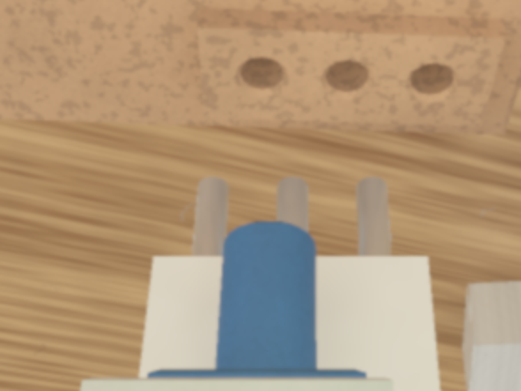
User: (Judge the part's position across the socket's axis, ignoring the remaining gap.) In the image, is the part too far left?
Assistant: Yes
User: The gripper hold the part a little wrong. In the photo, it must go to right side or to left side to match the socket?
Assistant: Right side
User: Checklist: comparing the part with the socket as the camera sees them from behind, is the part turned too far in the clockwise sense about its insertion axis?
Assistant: No
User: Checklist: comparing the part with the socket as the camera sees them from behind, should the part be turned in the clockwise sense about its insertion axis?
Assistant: Yes
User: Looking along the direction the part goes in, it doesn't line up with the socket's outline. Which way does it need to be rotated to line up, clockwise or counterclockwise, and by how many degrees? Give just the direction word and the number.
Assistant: clockwise 2
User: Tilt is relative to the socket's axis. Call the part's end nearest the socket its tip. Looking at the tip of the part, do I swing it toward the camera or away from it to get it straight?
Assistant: Toward
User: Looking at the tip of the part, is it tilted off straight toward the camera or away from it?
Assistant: Away
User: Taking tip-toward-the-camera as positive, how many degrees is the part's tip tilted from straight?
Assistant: -3 degrees
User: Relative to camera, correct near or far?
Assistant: Near
